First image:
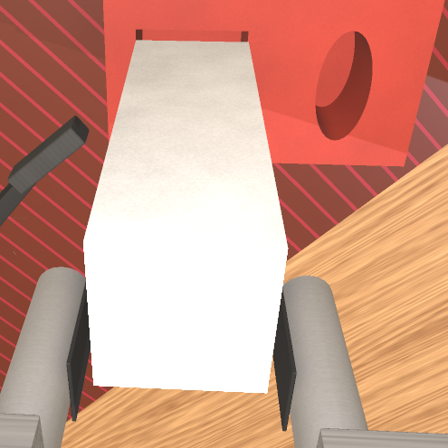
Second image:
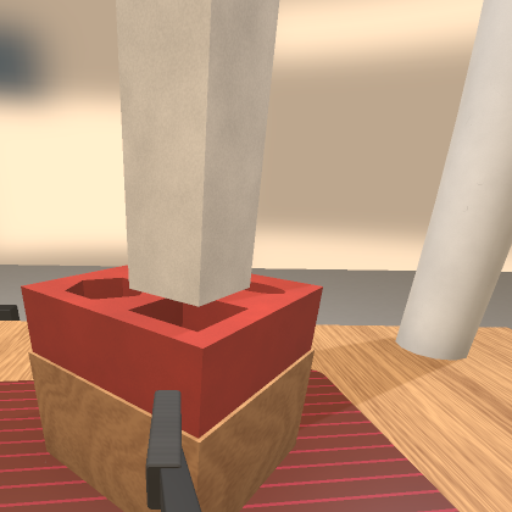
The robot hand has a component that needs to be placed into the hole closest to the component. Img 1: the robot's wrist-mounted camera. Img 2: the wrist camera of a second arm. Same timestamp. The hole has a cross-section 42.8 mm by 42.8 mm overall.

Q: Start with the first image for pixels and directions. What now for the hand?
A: It's lined up and straight, so slide it straight in.
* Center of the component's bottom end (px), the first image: [190, 95]
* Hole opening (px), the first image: [189, 85]
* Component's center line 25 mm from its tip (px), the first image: [189, 121]
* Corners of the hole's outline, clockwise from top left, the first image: [135, 29], [248, 31], [239, 136], [137, 133]
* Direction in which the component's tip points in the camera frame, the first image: [0.06, -0.58, 0.81]
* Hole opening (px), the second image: [189, 309]
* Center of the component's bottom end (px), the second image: [190, 287]
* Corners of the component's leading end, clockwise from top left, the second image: [129, 288], [184, 273], [249, 287], [198, 306]
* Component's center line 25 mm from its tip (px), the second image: [192, 233]
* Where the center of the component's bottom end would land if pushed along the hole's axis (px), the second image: [189, 309]
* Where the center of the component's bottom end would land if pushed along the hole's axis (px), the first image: [190, 85]
